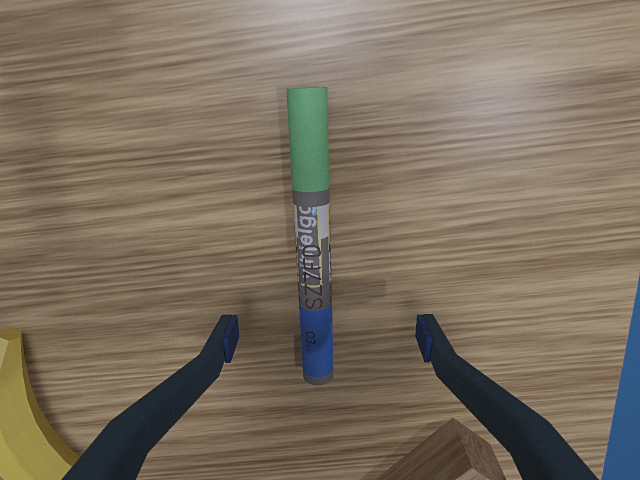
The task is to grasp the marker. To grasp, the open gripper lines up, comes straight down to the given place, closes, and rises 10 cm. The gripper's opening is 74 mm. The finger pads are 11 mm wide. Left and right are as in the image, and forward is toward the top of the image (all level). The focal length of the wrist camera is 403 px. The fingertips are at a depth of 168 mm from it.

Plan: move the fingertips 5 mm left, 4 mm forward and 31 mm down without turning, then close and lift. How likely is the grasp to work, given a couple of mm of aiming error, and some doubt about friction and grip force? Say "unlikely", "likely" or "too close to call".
likely

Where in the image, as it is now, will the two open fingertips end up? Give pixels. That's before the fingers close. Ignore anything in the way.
[240, 282] and [392, 281]

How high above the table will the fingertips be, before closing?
3 mm
